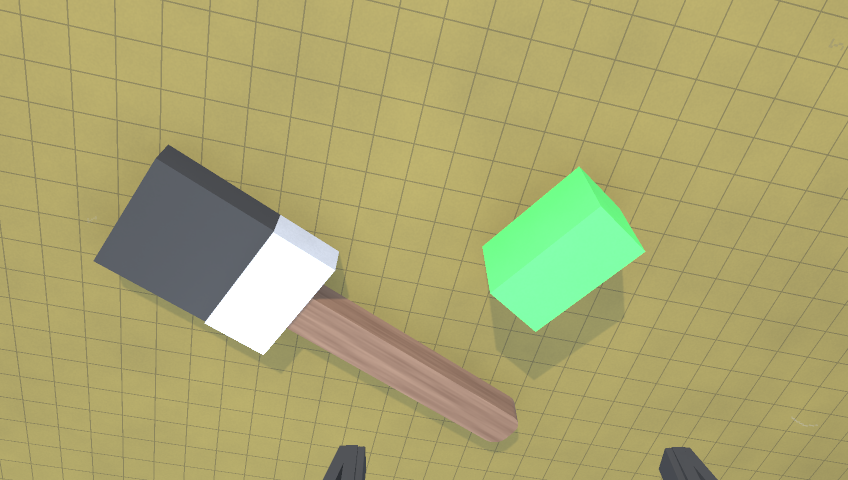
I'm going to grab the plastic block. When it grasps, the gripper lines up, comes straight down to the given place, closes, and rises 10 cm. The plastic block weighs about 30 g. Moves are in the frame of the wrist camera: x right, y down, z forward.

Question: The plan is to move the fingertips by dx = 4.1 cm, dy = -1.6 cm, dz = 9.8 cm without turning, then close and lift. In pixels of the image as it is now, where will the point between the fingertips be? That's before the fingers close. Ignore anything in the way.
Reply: (585, 323)

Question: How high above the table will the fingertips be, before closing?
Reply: 1.7 cm

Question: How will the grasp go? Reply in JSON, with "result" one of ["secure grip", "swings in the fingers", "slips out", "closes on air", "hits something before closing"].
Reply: {"result": "closes on air"}
